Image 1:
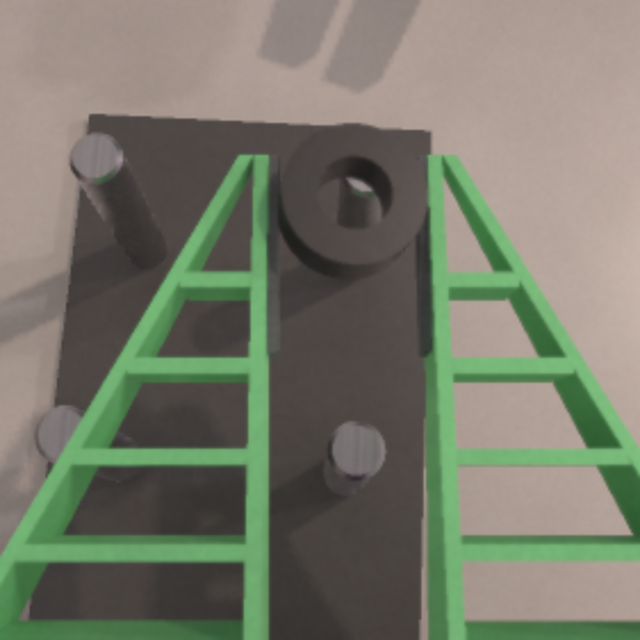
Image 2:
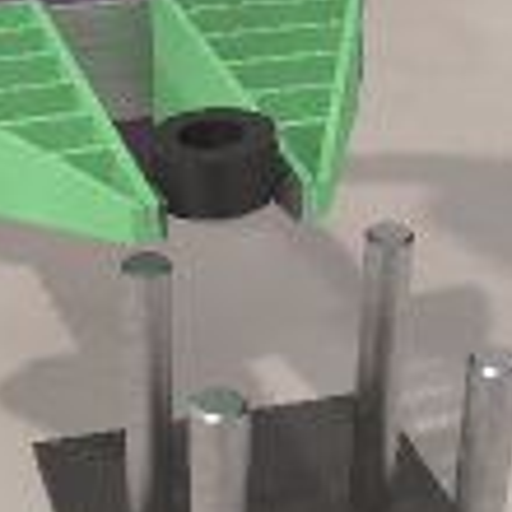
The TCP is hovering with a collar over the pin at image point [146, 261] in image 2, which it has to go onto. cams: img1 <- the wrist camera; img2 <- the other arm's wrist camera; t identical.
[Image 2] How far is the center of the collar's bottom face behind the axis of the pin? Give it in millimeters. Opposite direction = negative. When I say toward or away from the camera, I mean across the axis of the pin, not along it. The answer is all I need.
-23.0
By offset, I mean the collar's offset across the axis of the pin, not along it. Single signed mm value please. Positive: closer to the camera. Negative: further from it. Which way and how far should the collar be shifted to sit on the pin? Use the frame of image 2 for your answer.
-23.0
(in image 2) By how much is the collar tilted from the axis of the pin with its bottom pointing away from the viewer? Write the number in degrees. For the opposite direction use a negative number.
1
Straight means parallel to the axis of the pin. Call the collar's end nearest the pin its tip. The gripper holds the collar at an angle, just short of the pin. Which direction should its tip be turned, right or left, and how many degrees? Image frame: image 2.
Left, 5 degrees
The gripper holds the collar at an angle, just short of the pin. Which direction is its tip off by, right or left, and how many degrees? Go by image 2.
Right, 5 degrees
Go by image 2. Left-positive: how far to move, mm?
9.2 mm
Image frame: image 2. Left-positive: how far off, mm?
-9.2 mm
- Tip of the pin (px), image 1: (356, 450)
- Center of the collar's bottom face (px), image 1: (346, 212)
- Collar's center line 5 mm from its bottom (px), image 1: (351, 199)
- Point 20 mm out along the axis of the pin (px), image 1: (363, 435)
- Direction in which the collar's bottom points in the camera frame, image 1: [-0.10, 0.29, 0.95]
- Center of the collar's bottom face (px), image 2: (216, 192)
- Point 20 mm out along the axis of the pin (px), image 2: (144, 131)
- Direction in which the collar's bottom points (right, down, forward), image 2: [0.05, 0.85, 0.52]
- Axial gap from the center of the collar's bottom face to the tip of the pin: 21.7 mm
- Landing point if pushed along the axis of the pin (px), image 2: (214, 345)
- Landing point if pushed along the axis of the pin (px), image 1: (341, 259)
